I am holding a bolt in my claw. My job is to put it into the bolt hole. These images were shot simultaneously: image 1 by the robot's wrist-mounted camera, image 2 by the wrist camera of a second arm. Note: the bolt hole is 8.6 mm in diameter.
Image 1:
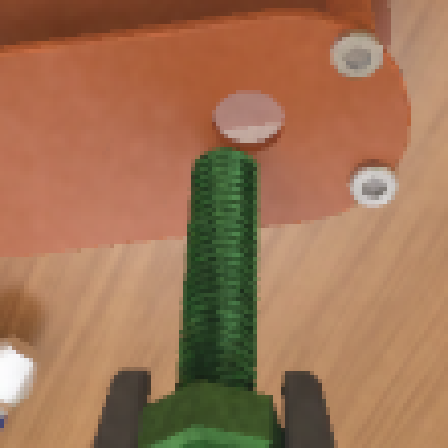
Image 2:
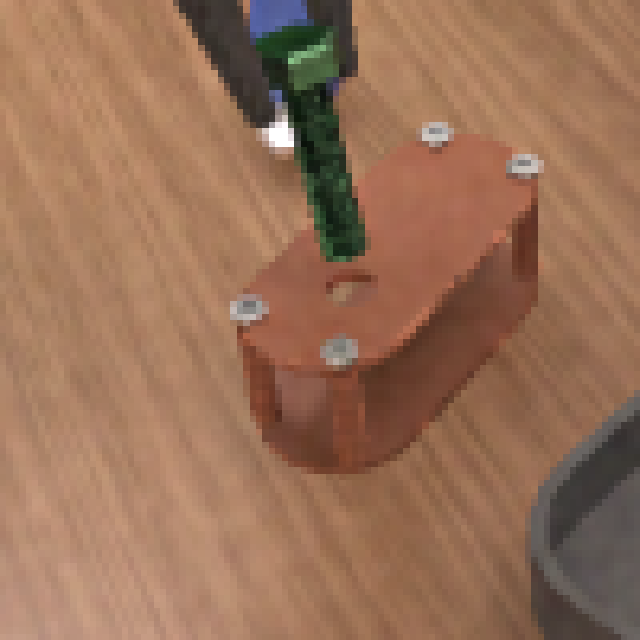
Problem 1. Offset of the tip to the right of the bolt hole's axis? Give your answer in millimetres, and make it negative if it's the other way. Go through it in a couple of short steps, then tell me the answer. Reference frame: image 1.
Tip at [225, 168], bolt hole at [248, 122]
Gap along the axis ≈ 4.3 mm
Pushed straight in, it lands at [226, 147]
Its miss has a component of 22.2 px to the left
Scale that way ≈ 8.48 px/mm
Offset = 22.2 / 8.48 = 2.6 mm
Answer: -2.6
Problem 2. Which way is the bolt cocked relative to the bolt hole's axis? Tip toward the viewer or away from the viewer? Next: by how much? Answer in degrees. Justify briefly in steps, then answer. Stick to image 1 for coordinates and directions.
Tip at [225, 168]
30 mm back along its center line: [215, 397]
If it were straight, that would be at [221, 355]
The difference has a component of 47.2 px away from the viewer
At about 7.74 px/mm, that's 47.2 / 7.74 = 6.1 mm
Its back end leans asin(6.1 / 30) = 12° that way, so its tip points toward the viewer
Answer: toward, 12°
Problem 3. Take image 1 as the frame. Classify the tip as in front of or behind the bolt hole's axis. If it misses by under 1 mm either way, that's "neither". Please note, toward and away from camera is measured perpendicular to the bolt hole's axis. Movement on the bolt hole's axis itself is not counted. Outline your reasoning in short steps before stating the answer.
Image 1: tip at [225, 168], bolt hole at [248, 122]
Image 2: tip at [345, 250], bolt hole at [351, 288]
Let g be the gap along the axis, d the offset away from image 1's camera, and s the offset to the right in image 1
s ≈ -2.6 mm
In image 1 it looks 5.4 mm out along the axis: 0.55 g + 0.83 d + 0.01 s = 5.4
In image 2 it looks -0.4 mm across the axis (right is positive): -0.65 d - 0.76 s = -0.4
Solving: g = 4.3 mm, d = 3.7 mm
Answer: behind
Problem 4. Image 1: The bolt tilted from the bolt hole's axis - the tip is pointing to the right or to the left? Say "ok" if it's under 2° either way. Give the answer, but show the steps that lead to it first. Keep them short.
Tip at [225, 168]
30 mm back along its center line: [215, 397]
If it were straight, that would be at [221, 355]
The difference has a component of 6.1 px to the left
At about 10.42 px/mm, that's 6.1 / 10.42 = 0.6 mm
Its back end leans asin(0.6 / 30) = 1° that way, so its tip points to the right
Answer: ok
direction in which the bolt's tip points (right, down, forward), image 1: [0.02, -0.64, 0.77]
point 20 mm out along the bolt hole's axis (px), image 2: [341, 192]
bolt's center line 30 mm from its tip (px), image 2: [304, 86]
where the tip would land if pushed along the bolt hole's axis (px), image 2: [347, 270]
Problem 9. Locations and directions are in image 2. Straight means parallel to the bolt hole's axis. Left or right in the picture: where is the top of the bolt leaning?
Left
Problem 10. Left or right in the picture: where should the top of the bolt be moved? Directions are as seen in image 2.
Right
